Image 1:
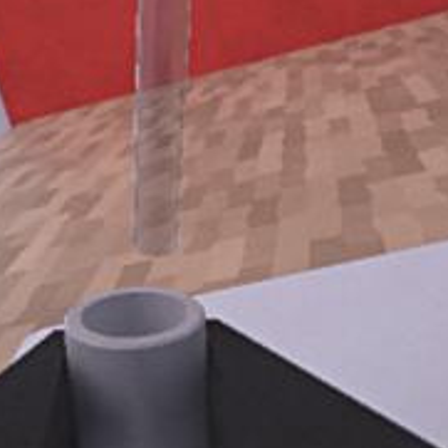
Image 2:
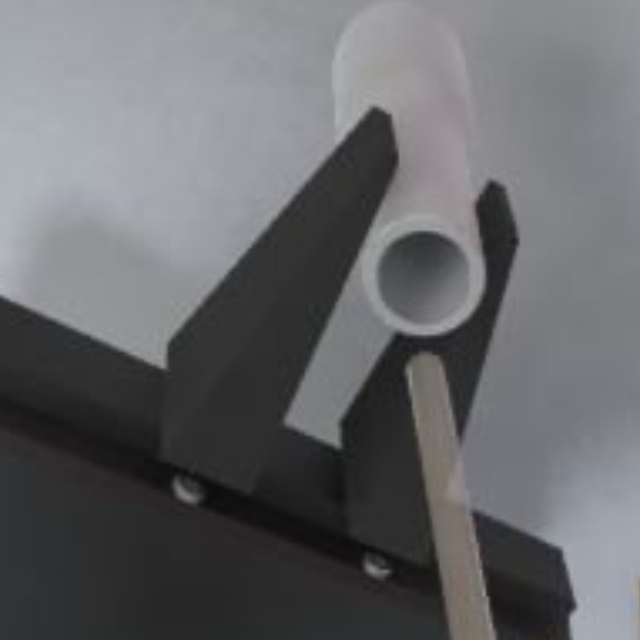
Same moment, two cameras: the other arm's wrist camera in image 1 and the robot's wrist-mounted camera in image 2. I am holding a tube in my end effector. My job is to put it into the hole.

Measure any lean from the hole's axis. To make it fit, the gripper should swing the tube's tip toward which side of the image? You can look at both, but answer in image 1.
Right
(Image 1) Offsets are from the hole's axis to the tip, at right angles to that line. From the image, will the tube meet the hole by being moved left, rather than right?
Yes
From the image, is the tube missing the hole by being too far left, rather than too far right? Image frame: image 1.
No
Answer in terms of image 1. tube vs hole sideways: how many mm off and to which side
3 mm, right
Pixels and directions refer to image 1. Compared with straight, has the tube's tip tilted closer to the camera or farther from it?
Farther from the camera.
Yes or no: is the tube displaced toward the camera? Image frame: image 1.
Yes
